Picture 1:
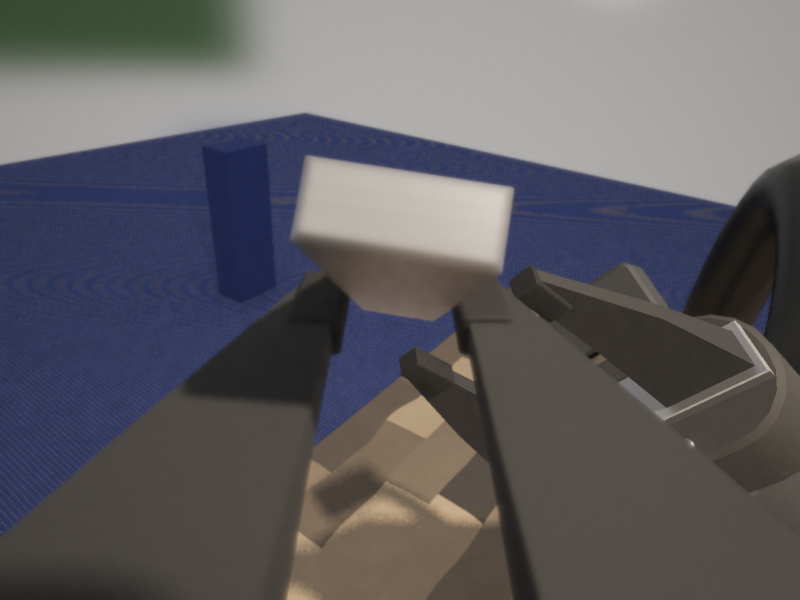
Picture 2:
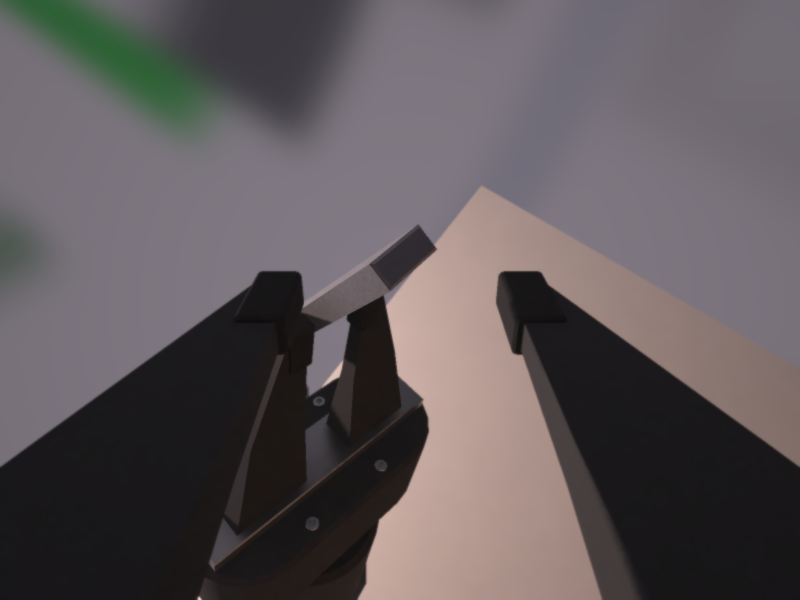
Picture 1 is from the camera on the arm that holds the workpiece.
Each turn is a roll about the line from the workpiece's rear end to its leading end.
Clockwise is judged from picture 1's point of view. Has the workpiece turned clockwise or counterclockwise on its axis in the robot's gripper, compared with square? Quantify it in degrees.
Clockwise, 9°
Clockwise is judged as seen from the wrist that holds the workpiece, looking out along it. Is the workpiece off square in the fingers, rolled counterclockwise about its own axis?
No
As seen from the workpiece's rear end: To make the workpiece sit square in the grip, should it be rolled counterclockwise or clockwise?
Counterclockwise
